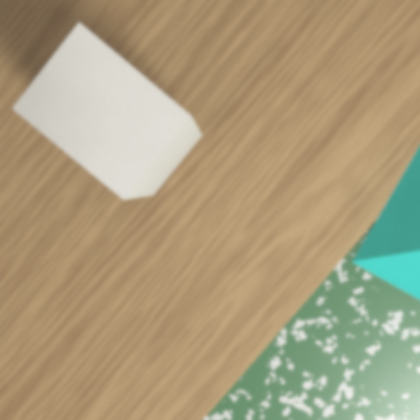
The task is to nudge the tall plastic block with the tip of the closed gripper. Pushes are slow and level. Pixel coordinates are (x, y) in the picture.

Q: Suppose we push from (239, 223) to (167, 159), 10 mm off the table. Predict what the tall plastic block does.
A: It slides along with almost no turn.
